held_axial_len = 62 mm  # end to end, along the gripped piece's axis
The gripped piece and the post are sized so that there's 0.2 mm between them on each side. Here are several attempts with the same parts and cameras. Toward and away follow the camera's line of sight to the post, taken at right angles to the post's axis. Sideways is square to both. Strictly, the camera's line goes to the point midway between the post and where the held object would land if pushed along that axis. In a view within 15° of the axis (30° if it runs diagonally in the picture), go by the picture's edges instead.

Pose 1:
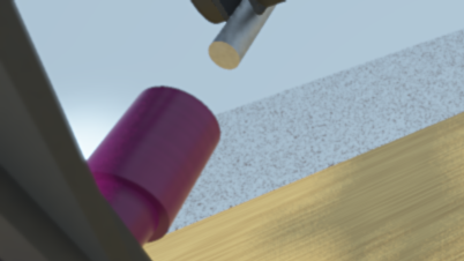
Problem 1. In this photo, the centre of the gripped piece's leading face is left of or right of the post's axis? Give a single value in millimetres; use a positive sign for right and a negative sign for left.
0
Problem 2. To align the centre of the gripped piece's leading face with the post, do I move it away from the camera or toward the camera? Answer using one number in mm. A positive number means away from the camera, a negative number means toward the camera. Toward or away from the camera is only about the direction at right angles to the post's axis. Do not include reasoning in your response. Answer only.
0
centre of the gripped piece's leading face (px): (179, 120)
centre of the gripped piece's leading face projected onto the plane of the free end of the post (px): (224, 55)
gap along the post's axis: 23 mm

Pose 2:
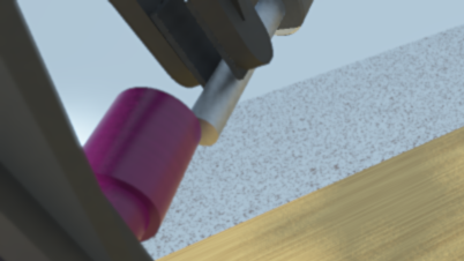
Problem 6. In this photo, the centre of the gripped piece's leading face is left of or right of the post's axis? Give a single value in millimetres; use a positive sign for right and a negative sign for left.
-6
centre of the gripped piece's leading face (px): (158, 121)
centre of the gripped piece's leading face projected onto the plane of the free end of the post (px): (159, 120)
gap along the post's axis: 0 mm

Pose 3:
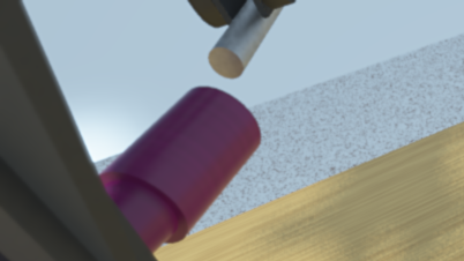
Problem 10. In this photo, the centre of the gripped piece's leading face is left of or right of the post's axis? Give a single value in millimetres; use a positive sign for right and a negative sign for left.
4
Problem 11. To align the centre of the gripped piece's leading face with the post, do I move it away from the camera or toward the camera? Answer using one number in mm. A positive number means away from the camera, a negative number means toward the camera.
-3
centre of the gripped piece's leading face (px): (223, 121)
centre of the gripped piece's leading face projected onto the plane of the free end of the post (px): (241, 90)
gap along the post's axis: 10 mm

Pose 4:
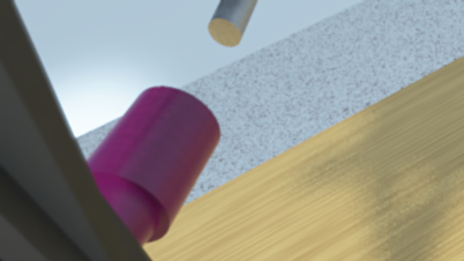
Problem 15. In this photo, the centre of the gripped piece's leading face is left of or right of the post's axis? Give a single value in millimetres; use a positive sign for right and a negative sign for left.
-1
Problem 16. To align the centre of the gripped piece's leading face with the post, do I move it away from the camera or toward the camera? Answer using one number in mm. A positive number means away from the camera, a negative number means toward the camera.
-3
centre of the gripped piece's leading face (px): (179, 120)
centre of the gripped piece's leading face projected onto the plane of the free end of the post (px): (216, 43)
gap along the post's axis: 23 mm

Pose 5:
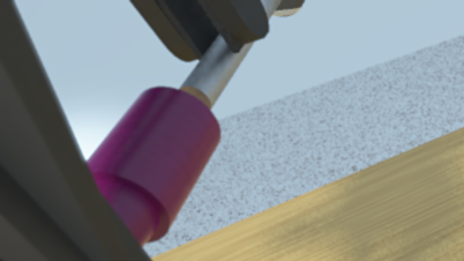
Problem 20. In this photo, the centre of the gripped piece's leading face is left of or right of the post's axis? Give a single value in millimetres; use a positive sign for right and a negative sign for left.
0
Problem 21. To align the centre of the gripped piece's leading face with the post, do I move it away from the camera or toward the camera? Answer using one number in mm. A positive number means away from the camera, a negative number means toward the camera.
0
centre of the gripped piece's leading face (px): (179, 121)
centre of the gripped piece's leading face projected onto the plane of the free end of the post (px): (194, 101)
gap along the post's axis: 7 mm

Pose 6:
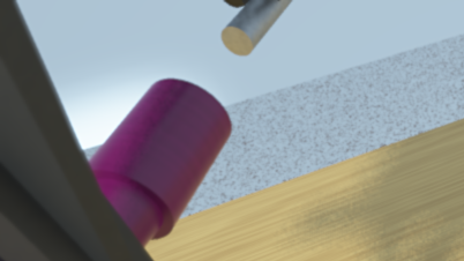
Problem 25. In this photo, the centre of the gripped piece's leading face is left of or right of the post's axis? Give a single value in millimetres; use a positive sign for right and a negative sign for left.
2
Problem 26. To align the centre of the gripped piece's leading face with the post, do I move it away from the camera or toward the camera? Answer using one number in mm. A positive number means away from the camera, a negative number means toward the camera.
-1
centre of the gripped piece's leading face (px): (191, 113)
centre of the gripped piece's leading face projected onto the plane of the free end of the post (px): (242, 50)
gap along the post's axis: 22 mm

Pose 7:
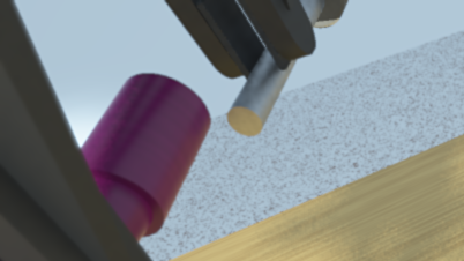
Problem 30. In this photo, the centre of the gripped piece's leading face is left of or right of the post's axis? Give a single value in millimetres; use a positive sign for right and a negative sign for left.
-10
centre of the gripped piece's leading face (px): (168, 107)
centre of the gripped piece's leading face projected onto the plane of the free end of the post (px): (170, 104)
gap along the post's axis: 1 mm

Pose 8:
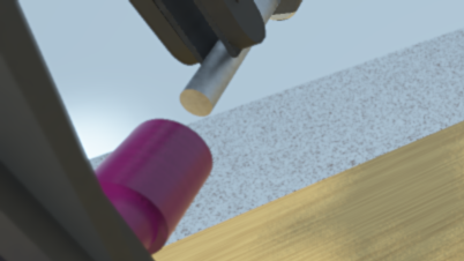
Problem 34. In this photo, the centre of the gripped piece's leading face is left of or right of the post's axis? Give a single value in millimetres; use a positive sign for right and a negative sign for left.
1
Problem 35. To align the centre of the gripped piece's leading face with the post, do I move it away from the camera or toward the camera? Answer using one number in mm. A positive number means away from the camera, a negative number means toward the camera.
-1
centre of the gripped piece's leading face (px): (173, 153)
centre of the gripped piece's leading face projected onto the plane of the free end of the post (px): (199, 112)
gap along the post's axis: 13 mm
